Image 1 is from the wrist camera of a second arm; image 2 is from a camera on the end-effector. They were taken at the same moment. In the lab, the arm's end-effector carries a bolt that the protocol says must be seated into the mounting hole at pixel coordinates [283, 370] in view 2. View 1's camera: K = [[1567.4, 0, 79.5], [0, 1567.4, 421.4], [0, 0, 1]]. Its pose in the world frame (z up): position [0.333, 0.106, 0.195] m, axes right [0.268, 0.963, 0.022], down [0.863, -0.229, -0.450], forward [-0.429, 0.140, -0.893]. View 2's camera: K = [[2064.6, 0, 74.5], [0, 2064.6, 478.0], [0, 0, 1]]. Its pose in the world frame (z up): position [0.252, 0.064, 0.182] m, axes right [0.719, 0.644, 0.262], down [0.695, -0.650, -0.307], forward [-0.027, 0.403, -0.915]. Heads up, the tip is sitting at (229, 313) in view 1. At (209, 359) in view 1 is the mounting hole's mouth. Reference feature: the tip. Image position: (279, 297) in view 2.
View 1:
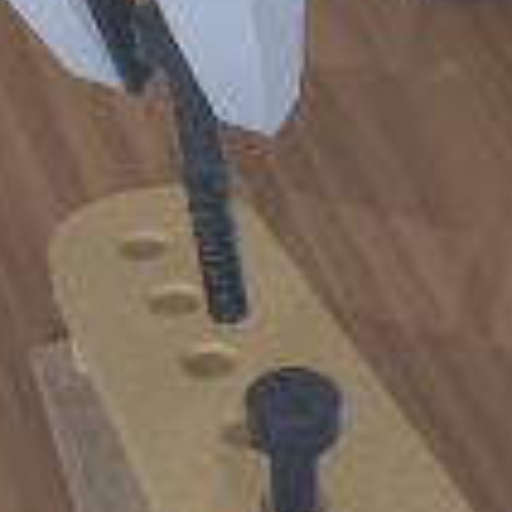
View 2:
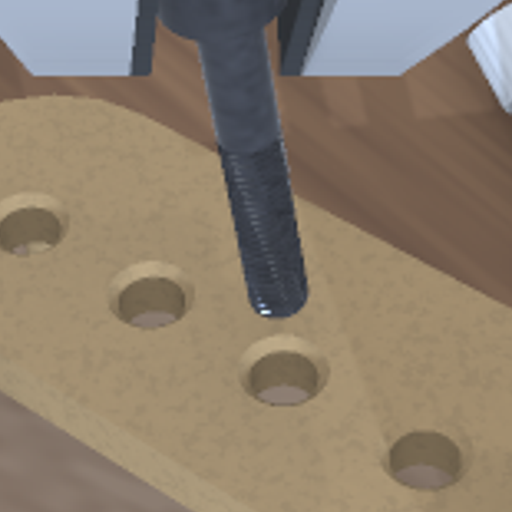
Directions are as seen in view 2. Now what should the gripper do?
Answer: Tilt the bolt's tail end 6 degrees right, pivoting on its tip. Shift the bolt 4.8 mm to the near side. Then guide it straight in.
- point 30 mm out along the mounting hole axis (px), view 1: (195, 126)
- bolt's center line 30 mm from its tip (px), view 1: (188, 74)
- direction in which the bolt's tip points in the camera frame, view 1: [0.20, 0.81, 0.56]
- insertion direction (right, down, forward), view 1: [0.10, 0.79, 0.61]
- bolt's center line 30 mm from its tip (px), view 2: (228, 25)
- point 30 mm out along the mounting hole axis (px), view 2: (281, 100)
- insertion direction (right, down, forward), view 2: [0.09, 0.59, 0.81]
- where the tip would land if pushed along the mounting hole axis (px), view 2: (279, 324)
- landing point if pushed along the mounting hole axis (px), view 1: (230, 338)
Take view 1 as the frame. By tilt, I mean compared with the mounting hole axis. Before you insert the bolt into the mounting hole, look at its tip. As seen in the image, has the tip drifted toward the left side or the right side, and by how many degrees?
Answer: The right side, 6 degrees
